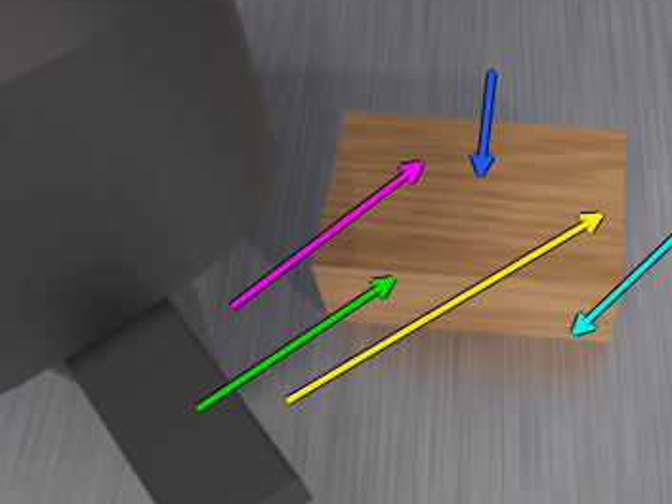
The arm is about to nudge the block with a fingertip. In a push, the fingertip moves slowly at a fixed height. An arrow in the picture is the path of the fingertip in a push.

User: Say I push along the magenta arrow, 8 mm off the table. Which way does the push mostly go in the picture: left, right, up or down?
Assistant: right

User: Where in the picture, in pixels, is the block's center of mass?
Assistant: [476, 225]

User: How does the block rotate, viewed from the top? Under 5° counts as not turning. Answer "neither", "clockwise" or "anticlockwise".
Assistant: clockwise
